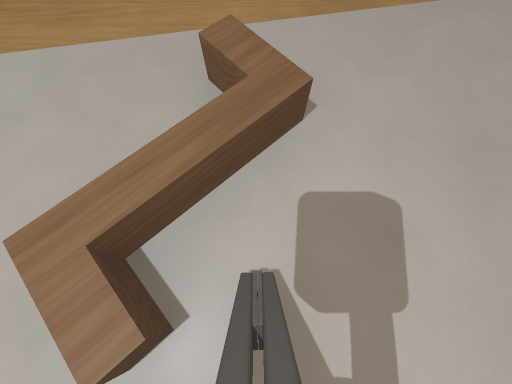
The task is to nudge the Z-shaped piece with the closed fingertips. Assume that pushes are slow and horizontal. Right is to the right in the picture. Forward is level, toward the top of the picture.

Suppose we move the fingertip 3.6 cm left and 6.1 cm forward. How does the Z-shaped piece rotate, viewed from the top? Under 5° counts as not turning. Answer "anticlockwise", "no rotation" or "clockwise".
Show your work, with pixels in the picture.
The push goes from [257, 282] to [188, 160].
In the picture, it goes mostly up.
The center of mass is at [187, 166]. Projected to the push's height, it's at [191, 174].
The push's line passes through the center of mass.
Pushing up, through the center of mass, slides it with almost no turn.
Answer: no rotation

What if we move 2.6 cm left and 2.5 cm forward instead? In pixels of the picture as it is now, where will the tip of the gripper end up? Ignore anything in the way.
[202, 225]
